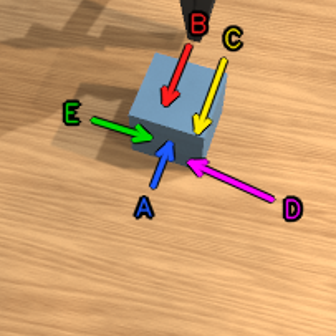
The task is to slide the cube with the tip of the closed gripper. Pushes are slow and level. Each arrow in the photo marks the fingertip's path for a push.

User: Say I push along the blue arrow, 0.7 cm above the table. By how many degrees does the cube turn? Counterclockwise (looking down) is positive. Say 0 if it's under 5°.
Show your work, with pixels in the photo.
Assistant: The push goes from (153, 186) to (169, 144).
In the photo, it goes mostly up.
The center of mass is at (178, 112). Projected to the push's height, it's at (178, 124).
The push's line passes through the center of mass.
Pushing up, through the center of mass, slides it with almost no turn.
Answer: 0
